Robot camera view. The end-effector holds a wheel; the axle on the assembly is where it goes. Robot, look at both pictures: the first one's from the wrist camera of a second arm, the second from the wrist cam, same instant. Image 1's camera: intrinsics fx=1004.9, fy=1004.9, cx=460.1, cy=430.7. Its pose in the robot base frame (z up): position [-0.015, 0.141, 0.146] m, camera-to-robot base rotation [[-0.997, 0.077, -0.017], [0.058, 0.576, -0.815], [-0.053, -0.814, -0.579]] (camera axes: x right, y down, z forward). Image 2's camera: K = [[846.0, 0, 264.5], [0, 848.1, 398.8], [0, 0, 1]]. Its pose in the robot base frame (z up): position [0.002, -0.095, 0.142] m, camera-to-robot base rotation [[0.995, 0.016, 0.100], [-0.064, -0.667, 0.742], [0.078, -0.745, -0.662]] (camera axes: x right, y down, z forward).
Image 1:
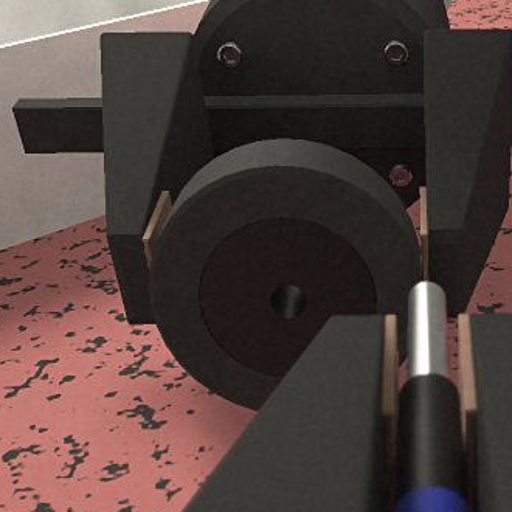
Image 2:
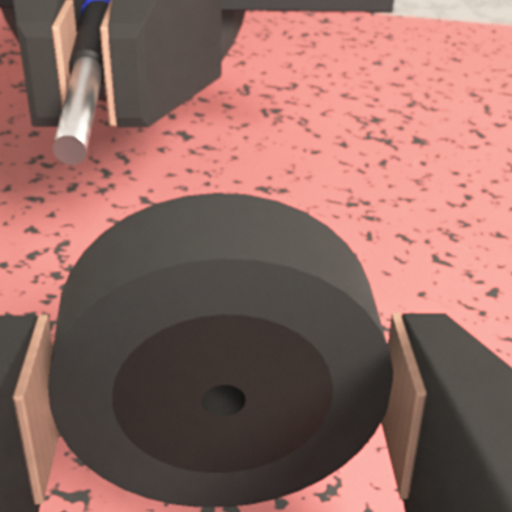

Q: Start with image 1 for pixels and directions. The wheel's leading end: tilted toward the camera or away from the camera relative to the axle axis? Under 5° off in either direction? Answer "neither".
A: neither

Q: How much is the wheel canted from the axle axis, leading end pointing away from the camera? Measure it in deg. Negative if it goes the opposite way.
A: 0.9

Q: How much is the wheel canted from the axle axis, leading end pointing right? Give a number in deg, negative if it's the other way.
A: 2.8

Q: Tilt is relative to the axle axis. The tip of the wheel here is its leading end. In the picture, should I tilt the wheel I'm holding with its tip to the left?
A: Yes

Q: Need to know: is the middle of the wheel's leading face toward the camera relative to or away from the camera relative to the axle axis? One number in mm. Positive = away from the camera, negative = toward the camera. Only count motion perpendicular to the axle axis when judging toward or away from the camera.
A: 15.4

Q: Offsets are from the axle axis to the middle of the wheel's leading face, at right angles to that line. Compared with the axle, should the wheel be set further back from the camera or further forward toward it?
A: Further forward

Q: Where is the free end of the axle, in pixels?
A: x=426, y=299

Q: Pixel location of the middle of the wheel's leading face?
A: x=288, y=301

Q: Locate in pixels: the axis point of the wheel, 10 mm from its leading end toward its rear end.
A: x=292, y=275

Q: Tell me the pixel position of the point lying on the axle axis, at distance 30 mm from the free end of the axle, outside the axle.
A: x=425, y=221

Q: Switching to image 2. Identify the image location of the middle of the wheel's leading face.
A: x=218, y=327

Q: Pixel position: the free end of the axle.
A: x=69, y=150

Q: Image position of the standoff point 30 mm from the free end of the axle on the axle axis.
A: x=41, y=275

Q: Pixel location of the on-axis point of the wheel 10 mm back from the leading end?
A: x=221, y=377

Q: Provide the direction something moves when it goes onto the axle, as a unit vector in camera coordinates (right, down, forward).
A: [-0.04, -0.72, 0.69]

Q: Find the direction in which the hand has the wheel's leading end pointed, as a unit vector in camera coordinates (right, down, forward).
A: [-0.09, -0.70, 0.71]

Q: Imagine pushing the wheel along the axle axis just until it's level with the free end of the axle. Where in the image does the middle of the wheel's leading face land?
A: x=217, y=217

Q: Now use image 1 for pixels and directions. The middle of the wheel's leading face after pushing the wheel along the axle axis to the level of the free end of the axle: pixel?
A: x=267, y=382

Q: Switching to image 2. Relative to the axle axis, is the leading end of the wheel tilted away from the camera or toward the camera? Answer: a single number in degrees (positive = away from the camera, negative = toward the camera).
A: 1.8

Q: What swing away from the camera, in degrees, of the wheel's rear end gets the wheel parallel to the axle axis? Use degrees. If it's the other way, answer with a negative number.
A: 1.8

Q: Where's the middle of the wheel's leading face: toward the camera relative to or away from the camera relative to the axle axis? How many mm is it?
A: Away, 8.0 mm

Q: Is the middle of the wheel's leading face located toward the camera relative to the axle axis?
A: No
